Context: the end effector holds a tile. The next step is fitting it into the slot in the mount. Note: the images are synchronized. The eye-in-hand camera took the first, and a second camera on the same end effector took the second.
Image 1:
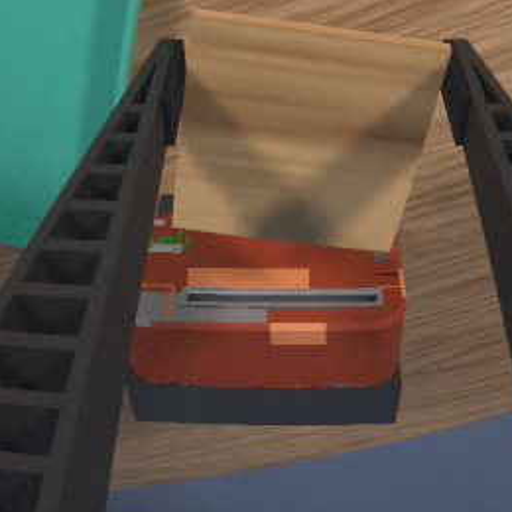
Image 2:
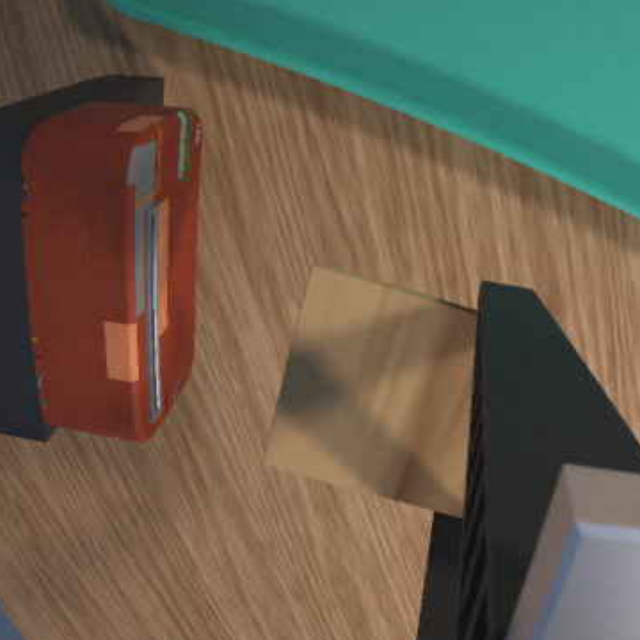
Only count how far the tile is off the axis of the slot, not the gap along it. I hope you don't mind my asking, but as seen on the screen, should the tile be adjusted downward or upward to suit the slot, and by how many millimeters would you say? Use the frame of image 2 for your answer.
Upward, 7 mm

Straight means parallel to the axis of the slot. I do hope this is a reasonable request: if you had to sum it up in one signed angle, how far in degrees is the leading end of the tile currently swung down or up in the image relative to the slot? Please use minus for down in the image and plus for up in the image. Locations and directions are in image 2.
+7°

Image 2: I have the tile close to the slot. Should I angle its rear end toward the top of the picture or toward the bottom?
Top

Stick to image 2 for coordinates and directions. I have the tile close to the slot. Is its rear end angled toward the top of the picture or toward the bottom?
Bottom

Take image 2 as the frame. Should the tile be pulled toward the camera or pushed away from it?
pushed

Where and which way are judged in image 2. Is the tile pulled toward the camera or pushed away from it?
pulled

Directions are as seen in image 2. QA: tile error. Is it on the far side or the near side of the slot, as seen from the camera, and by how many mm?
Near side, 11 mm

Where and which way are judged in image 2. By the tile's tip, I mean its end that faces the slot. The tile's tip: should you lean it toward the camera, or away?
away
